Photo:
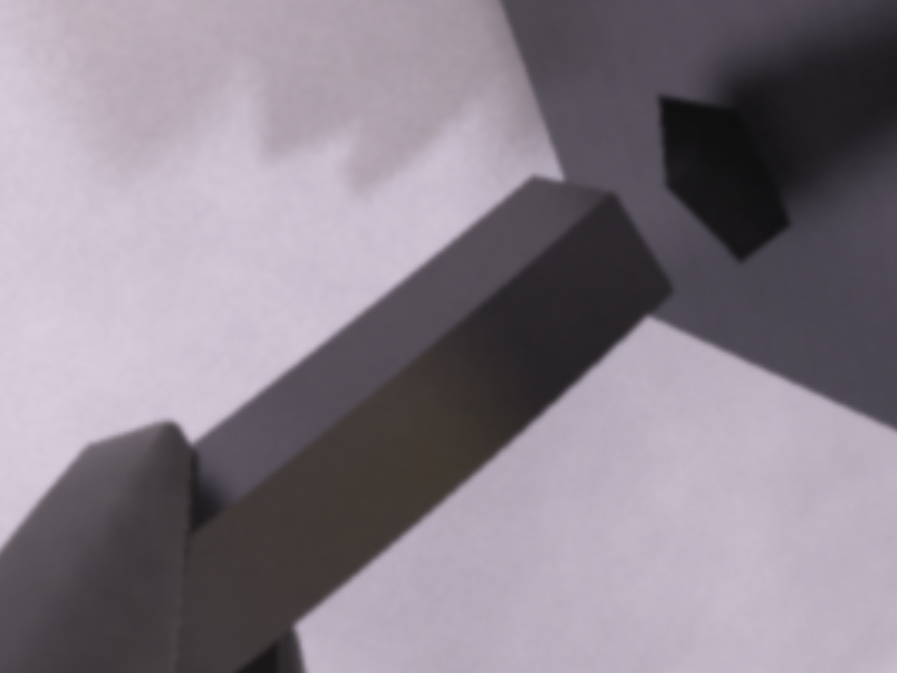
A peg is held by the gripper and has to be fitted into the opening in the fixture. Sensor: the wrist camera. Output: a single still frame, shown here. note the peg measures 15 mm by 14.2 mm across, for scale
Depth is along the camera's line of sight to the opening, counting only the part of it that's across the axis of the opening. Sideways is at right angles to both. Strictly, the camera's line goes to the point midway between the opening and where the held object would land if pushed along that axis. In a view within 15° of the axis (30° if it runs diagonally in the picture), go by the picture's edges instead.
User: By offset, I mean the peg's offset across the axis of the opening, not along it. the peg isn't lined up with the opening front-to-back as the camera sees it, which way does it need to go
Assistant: forward, toward the camera
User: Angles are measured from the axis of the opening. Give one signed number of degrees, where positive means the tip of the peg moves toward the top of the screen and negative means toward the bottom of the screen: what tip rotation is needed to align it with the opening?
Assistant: -8
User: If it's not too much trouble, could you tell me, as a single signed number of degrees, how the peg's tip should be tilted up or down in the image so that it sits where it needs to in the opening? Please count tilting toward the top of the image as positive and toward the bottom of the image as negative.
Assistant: -8°
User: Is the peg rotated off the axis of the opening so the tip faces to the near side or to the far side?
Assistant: far side
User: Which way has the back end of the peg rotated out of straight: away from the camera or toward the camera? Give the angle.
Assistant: Toward the camera, 3°
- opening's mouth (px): [717, 176]
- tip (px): [603, 243]
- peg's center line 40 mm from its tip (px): [201, 576]
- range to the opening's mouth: 8.8 cm
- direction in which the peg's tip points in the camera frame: [0.77, -0.55, 0.33]
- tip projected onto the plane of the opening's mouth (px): [678, 194]
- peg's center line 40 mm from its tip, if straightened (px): [155, 509]
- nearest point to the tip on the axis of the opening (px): [639, 228]
